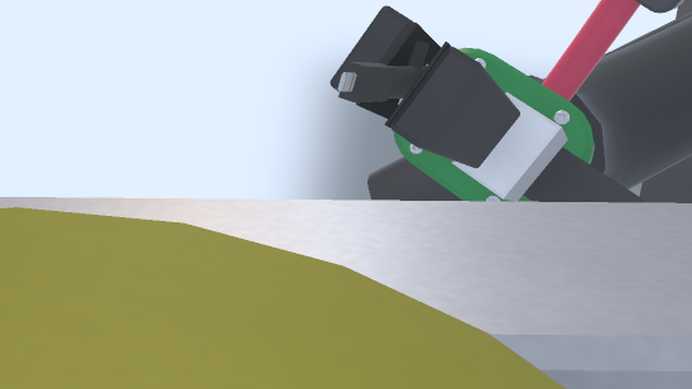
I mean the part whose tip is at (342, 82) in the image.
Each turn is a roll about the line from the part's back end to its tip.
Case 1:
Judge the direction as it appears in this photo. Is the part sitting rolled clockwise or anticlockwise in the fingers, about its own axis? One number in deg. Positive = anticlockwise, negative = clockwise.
17
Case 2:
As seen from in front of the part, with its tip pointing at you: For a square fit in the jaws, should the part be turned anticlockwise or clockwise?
clockwise
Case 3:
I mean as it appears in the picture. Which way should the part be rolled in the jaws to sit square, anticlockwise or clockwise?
clockwise
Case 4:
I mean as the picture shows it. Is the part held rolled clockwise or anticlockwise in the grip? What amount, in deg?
anticlockwise, 17°
